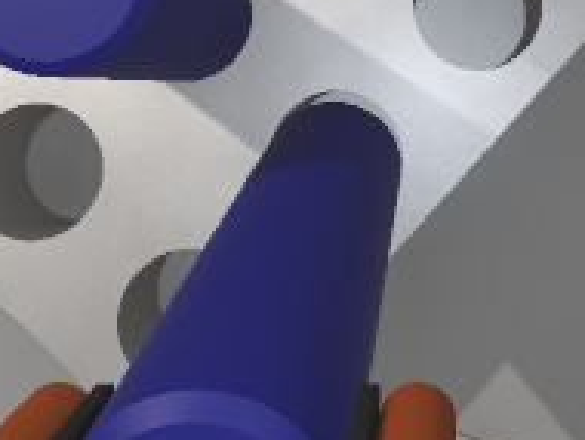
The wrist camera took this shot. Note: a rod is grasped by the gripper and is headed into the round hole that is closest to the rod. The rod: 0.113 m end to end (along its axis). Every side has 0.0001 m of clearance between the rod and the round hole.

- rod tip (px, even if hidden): (335, 164)
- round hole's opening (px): (336, 157)
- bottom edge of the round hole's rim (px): (335, 226)
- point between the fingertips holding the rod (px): (238, 421)
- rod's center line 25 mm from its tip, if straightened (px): (324, 174)
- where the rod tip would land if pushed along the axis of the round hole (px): (336, 163)
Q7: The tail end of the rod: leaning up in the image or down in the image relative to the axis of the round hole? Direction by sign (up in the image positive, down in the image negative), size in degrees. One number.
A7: -14
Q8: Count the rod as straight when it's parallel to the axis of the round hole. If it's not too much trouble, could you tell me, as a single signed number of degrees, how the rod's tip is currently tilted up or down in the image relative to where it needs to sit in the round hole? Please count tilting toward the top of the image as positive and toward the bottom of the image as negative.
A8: +14°
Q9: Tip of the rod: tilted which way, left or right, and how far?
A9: 2° to the right
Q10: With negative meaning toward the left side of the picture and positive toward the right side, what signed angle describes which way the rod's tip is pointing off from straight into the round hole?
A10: +2°
